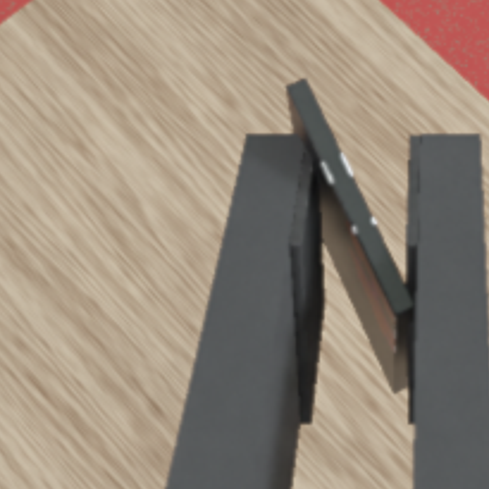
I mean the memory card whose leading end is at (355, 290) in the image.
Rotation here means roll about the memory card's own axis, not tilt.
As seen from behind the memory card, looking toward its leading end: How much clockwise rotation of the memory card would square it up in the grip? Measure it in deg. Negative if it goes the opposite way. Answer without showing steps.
26
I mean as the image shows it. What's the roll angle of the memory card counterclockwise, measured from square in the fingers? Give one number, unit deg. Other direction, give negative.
26
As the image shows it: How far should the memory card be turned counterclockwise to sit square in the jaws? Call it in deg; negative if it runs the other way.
-26
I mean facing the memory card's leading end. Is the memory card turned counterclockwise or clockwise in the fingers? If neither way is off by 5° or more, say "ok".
Clockwise
